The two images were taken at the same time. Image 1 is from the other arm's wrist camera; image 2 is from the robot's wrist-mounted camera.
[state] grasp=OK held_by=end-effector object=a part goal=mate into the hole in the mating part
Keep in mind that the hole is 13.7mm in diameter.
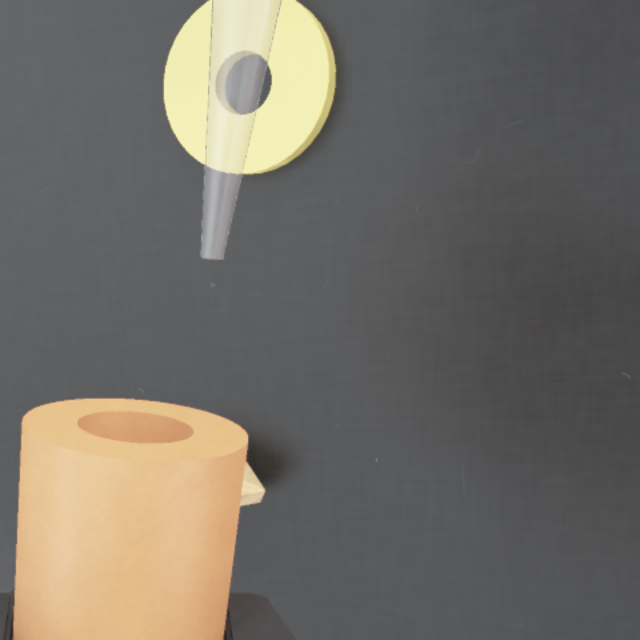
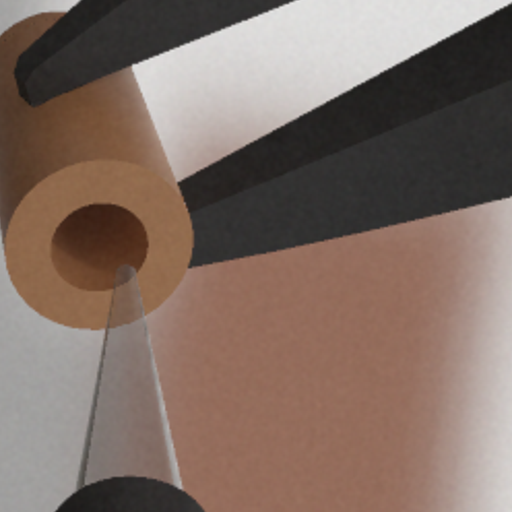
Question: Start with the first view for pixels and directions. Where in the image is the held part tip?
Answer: (211, 259)

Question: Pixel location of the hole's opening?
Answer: (135, 426)

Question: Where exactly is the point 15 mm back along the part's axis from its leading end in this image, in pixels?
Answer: (231, 111)

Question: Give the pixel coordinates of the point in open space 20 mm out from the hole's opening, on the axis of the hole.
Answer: (150, 250)

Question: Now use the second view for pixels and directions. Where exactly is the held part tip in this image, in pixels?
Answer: (125, 273)

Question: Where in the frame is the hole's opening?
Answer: (99, 248)

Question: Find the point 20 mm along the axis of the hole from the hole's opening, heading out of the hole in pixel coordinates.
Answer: (119, 322)

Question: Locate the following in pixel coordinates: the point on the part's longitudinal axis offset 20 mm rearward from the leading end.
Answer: (127, 357)

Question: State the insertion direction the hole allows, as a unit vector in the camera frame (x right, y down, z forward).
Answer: [-0.13, -0.59, 0.79]

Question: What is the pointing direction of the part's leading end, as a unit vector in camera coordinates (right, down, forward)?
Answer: [0.00, -0.59, 0.81]

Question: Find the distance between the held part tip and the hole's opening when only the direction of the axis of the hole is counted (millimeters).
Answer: 19.7

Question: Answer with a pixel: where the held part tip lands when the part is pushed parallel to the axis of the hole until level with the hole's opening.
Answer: (105, 202)

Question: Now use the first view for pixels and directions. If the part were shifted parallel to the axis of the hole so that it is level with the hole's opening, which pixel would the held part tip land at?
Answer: (193, 436)

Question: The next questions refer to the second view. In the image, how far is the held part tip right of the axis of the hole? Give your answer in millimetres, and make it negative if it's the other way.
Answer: 2.4

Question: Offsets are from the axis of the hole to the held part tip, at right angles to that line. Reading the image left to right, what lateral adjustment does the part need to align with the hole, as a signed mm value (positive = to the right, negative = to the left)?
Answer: -2.4 mm

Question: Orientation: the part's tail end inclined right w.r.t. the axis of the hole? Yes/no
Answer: no

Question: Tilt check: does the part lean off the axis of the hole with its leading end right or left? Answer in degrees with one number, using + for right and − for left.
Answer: 7

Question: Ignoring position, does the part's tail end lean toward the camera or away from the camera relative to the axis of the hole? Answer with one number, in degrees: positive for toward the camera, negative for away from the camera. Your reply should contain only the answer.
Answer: 3

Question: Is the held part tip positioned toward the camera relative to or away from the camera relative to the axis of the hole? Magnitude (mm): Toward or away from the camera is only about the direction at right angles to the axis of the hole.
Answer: 6.5 mm toward

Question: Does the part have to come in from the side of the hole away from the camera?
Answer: No
